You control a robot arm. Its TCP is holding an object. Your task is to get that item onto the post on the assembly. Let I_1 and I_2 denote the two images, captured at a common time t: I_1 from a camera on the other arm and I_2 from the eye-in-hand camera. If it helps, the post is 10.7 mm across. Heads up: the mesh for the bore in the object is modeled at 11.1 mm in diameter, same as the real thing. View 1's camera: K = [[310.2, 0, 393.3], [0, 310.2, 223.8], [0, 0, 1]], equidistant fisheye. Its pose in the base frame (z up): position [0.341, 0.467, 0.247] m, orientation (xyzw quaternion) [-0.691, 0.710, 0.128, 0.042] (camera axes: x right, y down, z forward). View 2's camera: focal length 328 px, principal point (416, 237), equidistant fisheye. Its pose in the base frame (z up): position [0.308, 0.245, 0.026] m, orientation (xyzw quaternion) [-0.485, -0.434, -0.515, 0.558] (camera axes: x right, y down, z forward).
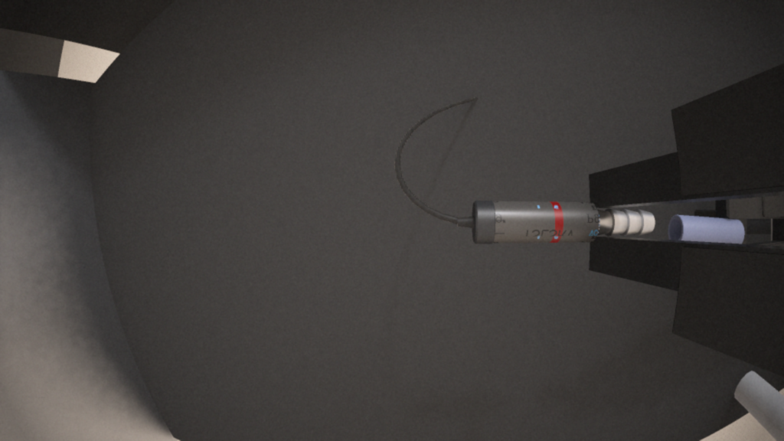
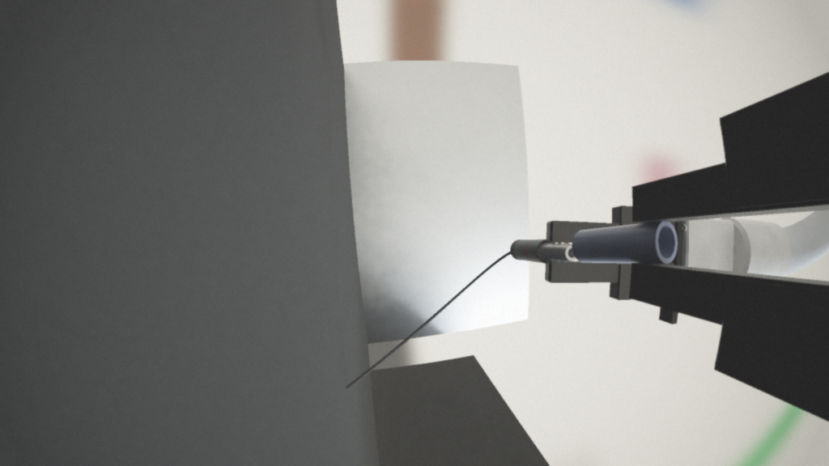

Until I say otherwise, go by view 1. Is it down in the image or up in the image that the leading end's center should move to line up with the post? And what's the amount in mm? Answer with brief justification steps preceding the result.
Leading end at (675, 230), post at (649, 222)
Gap along the axis ≈ 24.9 mm
Pushed straight on, it lands at (637, 230)
Its miss has a component of 8.3 px down in the image
Scale that way ≈ 2.38 px/mm
Offset = 8.3 / 2.38 = 3.5 mm
Final answer: up, 3.5 mm

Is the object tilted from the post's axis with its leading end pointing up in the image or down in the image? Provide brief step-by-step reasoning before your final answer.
Leading end at (675, 230)
30 mm back along its center line: (716, 232)
If it were straight, that would be at (711, 229)
The difference has a component of 2.6 px down in the image
At about 2.01 px/mm, that's 2.6 / 2.01 = 1.3 mm
Its back end leans asin(1.3 / 30) = 2° that way, so its leading end points up in the image
Final answer: up

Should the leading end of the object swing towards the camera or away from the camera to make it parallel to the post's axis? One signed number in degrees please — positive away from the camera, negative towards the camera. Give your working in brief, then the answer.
Leading end at (675, 230)
30 mm back along its center line: (716, 232)
If it were straight, that would be at (711, 229)
The difference has a component of 5.4 px towards the camera
At about 1.29 px/mm, that's 5.4 / 1.29 = 4.2 mm
Its back end leans asin(4.2 / 30) = 8° that way, so its leading end points away from the camera
Final answer: -8

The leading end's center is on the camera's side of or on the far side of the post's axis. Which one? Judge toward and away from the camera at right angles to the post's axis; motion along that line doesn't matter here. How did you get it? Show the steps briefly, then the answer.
View 1: leading end at (675, 230), post at (649, 222)
View 2: leading end at (583, 246), post at (572, 252)
Let g be the gap along the axis, d the offset away from view 1's camera, and s the offset downward in view 1
s ≈ 3.5 mm
In view 1 it looks 13.9 mm out along the axis: 0.79 g - 0.62 d + 0.01 s = 13.9
In view 2 it looks 5.0 mm out along the axis: 0.52 g - 0.85 d - 0.02 s = 5.0
Solving: g = 24.8 mm, d = 9.2 mm
Final answer: far side
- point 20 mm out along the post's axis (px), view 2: (593, 254)
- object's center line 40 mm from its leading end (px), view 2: (653, 242)
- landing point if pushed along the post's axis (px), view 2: (557, 245)
